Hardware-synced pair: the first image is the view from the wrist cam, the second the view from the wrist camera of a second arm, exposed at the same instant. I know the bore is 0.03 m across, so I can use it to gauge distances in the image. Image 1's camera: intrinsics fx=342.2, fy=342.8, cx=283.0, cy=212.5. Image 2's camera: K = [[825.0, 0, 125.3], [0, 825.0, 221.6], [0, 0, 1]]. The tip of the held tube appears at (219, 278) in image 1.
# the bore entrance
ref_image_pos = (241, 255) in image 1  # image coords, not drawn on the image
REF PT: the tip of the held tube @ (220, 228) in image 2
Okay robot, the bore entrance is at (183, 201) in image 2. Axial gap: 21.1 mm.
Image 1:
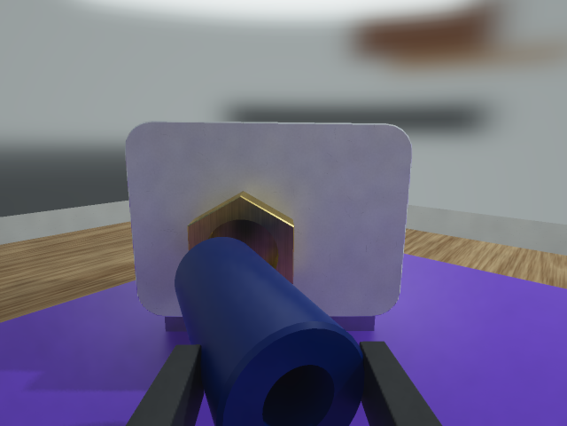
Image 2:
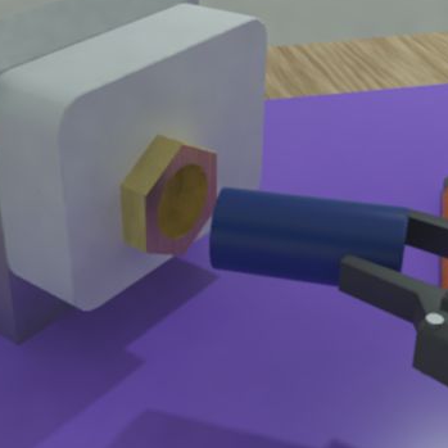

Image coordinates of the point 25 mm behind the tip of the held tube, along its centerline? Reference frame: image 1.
(240, 310)
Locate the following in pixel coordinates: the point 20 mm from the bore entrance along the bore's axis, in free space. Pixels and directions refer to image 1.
(235, 274)
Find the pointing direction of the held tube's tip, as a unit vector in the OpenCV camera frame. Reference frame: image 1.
[-0.40, -0.18, 0.90]
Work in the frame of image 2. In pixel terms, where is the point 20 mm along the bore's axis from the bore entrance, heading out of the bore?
(226, 218)
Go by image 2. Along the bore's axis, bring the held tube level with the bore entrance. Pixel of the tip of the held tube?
(174, 209)
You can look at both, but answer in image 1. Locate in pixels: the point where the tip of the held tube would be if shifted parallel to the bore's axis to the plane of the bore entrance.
(228, 258)
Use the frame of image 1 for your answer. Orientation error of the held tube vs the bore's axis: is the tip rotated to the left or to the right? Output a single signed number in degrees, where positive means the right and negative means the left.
-20
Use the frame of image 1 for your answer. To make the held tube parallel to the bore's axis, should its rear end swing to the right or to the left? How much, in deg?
20° left
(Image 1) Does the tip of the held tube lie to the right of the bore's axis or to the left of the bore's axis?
Left
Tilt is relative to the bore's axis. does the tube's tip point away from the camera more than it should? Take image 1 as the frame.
yes
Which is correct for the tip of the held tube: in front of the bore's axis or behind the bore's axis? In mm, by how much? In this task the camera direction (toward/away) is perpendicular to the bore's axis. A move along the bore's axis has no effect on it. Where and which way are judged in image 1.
2.7 mm behind
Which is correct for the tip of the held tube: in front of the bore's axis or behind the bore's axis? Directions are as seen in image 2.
In front
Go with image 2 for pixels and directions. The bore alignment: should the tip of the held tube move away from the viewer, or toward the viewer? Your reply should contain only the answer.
Away
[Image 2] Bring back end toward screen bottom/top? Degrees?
Toward screen bottom, 14°
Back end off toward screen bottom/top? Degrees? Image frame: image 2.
Toward screen top, 14°
